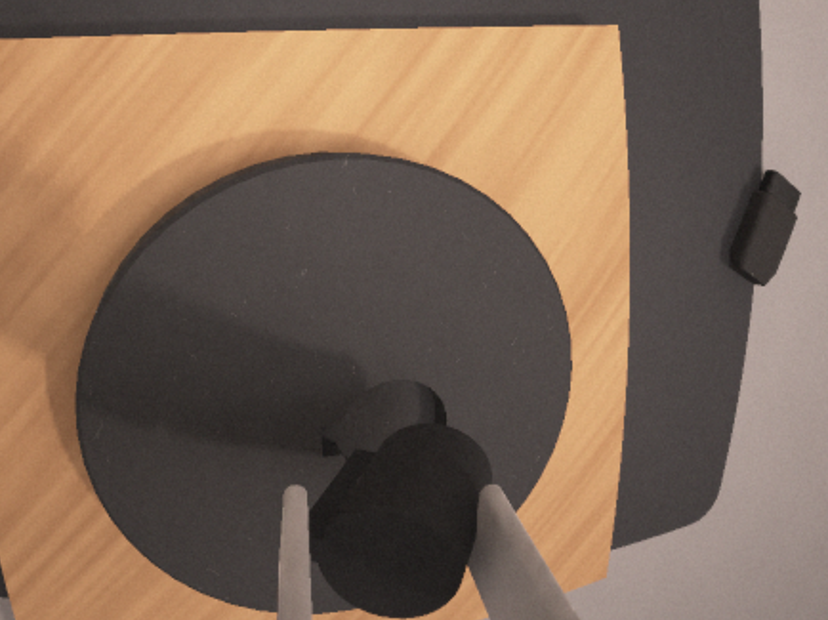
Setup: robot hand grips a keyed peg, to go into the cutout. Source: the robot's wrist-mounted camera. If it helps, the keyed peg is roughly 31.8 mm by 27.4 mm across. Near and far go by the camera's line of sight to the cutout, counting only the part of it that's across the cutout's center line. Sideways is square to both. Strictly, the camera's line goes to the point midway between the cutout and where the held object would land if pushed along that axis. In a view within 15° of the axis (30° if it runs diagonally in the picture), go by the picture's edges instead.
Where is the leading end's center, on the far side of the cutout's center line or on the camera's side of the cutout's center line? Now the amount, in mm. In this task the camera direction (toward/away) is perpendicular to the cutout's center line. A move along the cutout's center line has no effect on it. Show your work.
Leading end at [432, 474], cutout at [394, 430]
Gap along the axis ≈ 26.1 mm
Pushed straight in, it lands at [395, 431]
Its miss has a component of 1.2 px away from the camera
Scale that way ≈ 3.22 px/mm
Offset = 1.2 / 3.22 = 0.4 mm
So: Far side, 0.4 mm
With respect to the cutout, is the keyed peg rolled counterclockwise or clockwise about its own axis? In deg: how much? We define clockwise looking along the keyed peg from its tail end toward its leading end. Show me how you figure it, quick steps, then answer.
Across its leading end, its midline runs from [367, 462] to [498, 484]
Matched to the cutout, that would run from [367, 468] to [499, 477]
So it's rolled about 6° clockwise
So: Clockwise, 6 deg
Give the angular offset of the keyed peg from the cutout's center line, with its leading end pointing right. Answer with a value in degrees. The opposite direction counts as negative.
28
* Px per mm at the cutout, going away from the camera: 3.2
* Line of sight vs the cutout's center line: 31 deg
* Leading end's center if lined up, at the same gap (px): [430, 474]
